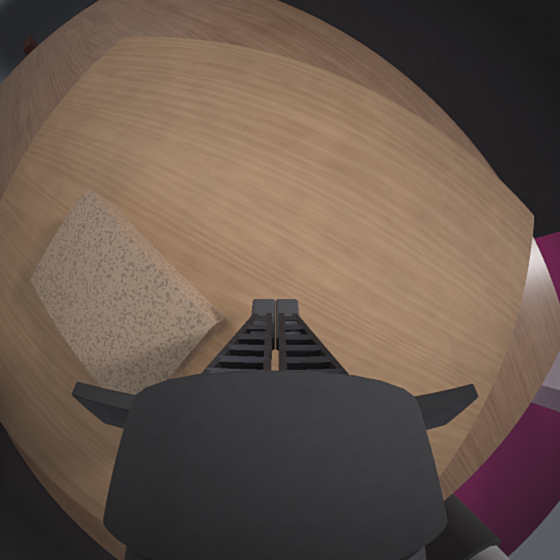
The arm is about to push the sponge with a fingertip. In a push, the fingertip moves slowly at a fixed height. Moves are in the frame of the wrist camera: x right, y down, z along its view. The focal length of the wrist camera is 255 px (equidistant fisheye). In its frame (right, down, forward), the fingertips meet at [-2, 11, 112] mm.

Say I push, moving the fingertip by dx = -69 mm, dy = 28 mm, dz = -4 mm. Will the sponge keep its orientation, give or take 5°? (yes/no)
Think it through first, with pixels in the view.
The push goes from [275, 305] to [136, 359].
In the view, it goes mostly left.
The center of mass is at [113, 299].
The push's line passes below the center of mass.
Pushing left, below the center of mass, turns it clockwise.
Answer: no
